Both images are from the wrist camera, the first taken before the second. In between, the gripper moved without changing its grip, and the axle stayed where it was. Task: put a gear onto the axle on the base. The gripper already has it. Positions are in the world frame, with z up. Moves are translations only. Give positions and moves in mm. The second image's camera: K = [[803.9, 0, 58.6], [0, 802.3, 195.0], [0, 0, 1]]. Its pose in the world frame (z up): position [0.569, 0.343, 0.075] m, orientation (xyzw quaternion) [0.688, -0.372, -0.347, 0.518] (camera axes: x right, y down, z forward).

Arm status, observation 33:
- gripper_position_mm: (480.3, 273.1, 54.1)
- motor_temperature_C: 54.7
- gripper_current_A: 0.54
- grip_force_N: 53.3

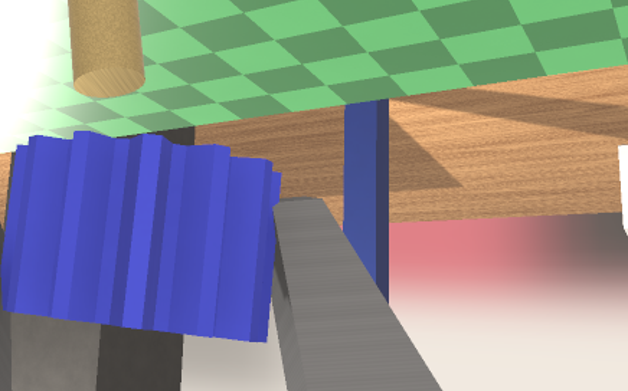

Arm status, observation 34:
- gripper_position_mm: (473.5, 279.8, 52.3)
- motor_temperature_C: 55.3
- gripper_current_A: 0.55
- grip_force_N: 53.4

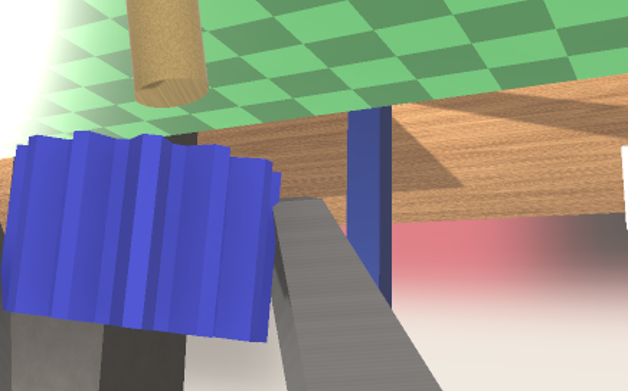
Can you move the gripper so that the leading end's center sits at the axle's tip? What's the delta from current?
(1.0, -2.9, -11.0)

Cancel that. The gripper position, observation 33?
(480.3, 273.1, 54.1)

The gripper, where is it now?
(473.5, 279.8, 52.3)

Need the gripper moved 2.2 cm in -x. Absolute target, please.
(451.5, 279.8, 52.3)
